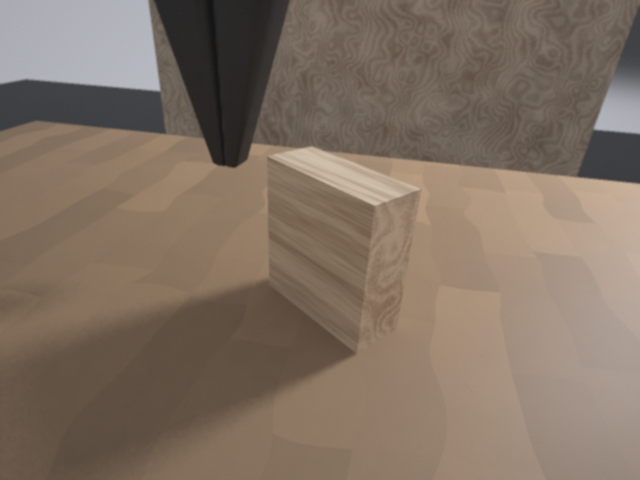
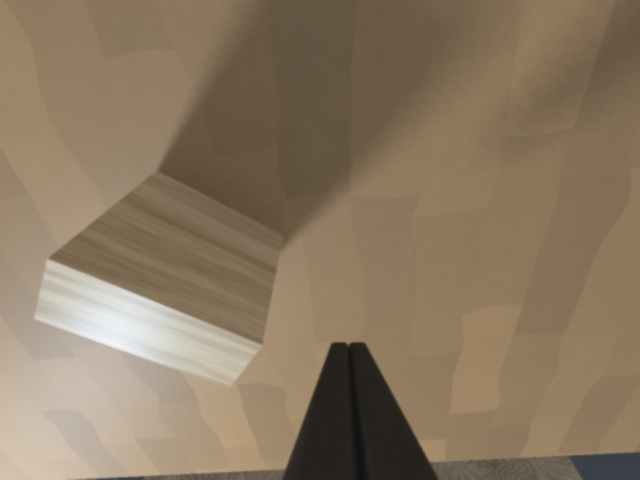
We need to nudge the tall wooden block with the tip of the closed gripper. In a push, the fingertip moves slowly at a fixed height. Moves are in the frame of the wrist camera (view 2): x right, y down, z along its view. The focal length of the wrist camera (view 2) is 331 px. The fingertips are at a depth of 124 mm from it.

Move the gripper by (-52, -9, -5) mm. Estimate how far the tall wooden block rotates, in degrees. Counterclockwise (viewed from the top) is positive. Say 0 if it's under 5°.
-13

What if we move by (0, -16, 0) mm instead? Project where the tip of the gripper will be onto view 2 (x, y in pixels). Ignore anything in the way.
(348, 308)

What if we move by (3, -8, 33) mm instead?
(347, 312)
